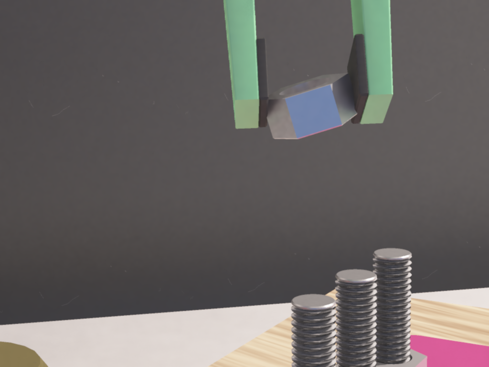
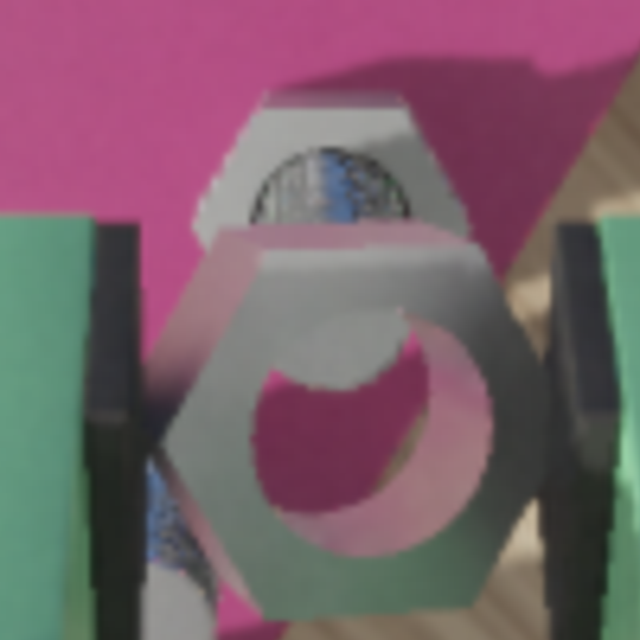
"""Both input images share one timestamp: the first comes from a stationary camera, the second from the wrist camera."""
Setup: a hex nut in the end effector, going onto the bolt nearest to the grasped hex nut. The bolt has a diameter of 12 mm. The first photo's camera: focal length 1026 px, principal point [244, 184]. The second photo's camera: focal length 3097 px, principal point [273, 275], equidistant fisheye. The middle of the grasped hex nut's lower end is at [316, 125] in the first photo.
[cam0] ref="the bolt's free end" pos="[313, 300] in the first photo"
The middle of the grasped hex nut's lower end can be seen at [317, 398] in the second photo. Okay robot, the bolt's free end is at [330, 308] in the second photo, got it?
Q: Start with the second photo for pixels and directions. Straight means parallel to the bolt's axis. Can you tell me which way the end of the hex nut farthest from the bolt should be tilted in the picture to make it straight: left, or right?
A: Left

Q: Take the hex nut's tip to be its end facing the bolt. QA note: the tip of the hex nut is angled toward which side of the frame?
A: Left

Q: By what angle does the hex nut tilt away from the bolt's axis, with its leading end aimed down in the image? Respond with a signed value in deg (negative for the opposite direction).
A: 2

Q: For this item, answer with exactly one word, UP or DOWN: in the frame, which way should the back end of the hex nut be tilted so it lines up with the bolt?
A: DOWN

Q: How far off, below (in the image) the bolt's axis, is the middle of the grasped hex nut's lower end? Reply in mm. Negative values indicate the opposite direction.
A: -4.1

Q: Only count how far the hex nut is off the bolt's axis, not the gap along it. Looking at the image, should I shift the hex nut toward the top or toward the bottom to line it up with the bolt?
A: Shift it toward the bottom of the image.
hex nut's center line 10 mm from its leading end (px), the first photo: [305, 87]
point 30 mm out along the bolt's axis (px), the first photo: [312, 185]
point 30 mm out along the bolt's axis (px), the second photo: [329, 406]
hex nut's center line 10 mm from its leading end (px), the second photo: [371, 432]
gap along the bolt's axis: 45.8 mm
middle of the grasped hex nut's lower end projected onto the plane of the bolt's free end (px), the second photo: [321, 251]
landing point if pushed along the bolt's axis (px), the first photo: [317, 304]
